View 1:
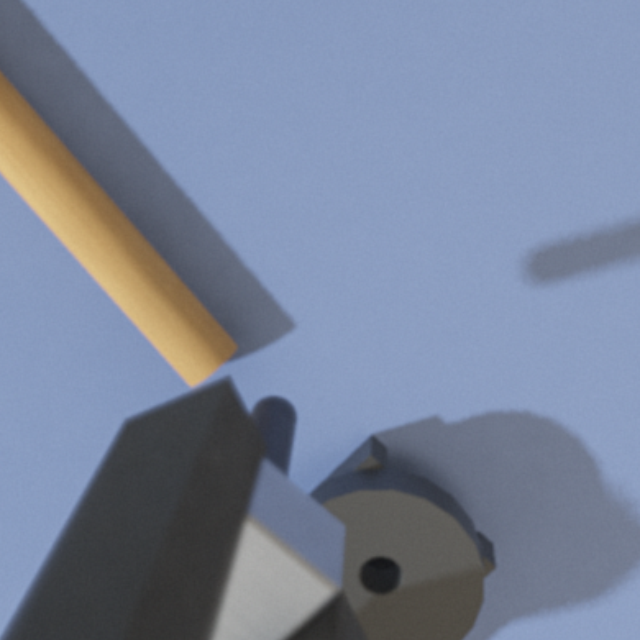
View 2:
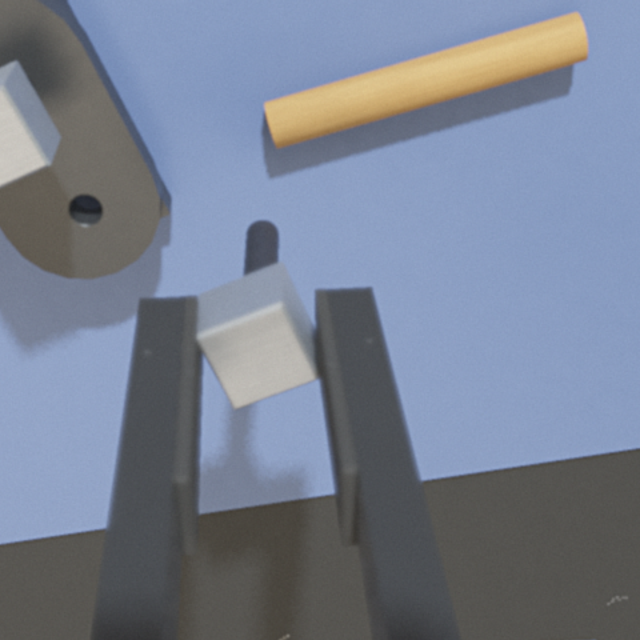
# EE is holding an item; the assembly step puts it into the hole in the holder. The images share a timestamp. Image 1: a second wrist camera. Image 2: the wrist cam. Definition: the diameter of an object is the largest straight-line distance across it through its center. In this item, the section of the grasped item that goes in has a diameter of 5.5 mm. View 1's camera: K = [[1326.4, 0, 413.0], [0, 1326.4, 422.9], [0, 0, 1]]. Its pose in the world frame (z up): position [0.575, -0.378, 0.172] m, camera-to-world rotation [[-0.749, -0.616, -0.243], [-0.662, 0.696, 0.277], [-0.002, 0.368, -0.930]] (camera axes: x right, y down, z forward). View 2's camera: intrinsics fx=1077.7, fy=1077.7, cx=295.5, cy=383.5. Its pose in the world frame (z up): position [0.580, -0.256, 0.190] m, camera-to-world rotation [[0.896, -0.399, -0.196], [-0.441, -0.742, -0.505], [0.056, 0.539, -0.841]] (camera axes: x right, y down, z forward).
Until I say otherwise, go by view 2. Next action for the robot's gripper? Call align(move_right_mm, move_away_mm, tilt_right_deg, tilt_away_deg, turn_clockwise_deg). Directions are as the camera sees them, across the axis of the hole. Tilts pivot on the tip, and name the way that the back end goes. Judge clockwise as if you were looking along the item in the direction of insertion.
align(-29.9, 5.1, 3, 0, 0)
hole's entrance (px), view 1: x=380, y=576
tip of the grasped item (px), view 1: x=274, y=415
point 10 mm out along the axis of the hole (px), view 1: x=379, y=613
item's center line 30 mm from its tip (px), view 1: x=249, y=540
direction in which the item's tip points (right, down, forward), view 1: [-0.02, -0.41, 0.91]
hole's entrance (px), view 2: x=85, y=210
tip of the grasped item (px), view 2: x=262, y=234
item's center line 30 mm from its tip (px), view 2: x=259, y=323
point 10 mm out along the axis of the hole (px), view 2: x=79, y=234
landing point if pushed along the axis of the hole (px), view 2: x=260, y=203
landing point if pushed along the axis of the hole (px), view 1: x=284, y=379
